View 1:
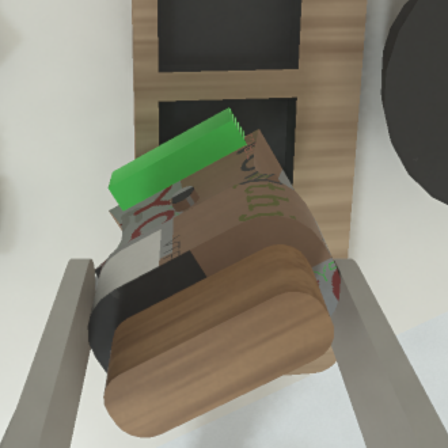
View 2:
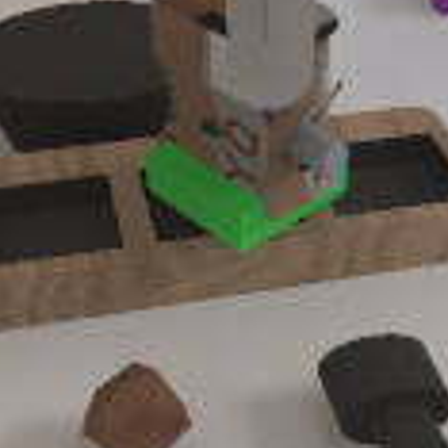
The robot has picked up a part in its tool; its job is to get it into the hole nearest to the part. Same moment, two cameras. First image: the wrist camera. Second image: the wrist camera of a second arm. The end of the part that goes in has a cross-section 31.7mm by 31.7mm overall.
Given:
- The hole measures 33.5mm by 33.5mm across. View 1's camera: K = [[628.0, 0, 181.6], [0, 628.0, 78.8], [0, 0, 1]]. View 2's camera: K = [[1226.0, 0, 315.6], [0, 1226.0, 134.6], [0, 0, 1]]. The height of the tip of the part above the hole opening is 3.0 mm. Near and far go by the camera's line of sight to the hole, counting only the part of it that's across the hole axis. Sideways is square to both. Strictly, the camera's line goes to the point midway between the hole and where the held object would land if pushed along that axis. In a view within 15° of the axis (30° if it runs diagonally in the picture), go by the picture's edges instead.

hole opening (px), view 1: (227,164)
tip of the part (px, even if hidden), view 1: (203,191)
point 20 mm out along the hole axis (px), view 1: (243,200)
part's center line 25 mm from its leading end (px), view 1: (207,243)
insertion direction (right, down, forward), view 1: [-0.10, -0.25, 0.96]
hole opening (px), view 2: (219,194)
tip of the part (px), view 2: (246,193)
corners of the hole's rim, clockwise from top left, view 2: (137,169), (273,152), (306,221), (157,243)
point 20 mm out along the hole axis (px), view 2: (215,117)
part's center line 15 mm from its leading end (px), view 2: (245,138)
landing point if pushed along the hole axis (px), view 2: (247,205)
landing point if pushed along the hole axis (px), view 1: (201,186)

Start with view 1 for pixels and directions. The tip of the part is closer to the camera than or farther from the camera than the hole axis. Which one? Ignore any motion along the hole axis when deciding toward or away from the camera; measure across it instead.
farther

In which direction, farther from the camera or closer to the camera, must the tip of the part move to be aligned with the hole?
closer

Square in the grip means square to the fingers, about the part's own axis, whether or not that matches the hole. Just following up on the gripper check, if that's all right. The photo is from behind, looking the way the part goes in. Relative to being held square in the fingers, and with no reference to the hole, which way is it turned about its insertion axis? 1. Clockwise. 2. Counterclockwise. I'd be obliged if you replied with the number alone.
2

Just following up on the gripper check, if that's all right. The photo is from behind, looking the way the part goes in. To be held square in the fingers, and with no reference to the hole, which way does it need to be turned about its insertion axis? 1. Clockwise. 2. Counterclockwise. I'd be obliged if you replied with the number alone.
1

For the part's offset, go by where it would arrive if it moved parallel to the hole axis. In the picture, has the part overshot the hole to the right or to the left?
It has overshot to the left.

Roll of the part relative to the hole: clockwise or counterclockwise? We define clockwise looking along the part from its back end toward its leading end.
counterclockwise

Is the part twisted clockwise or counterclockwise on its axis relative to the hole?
counterclockwise

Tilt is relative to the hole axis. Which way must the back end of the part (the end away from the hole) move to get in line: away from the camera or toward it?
Away from the camera

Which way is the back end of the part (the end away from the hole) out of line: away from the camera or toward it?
Toward it
